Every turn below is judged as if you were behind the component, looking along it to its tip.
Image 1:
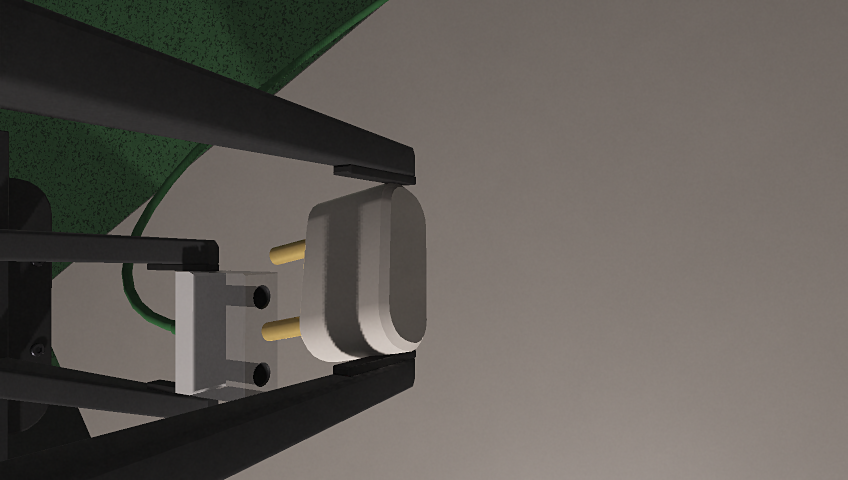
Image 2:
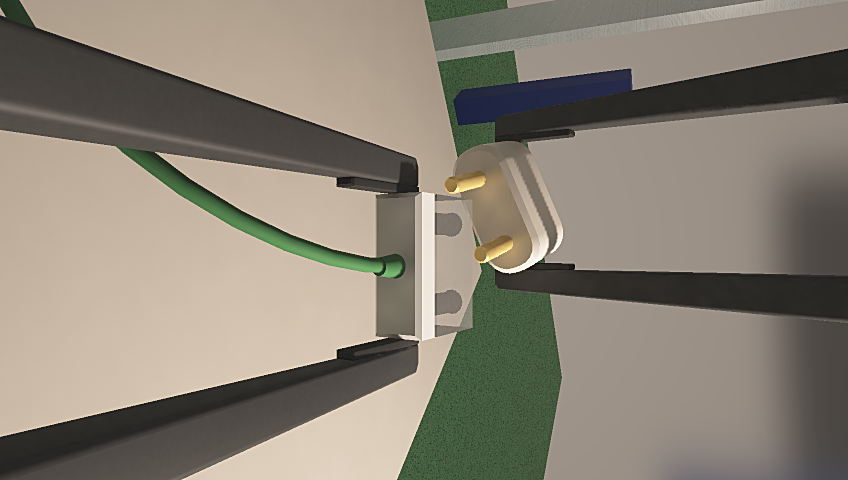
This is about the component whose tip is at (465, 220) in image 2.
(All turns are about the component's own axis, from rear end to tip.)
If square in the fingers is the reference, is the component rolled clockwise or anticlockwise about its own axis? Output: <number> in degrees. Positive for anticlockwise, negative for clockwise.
-20
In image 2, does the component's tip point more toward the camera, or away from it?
toward
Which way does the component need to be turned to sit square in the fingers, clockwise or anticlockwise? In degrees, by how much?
anticlockwise, 20°
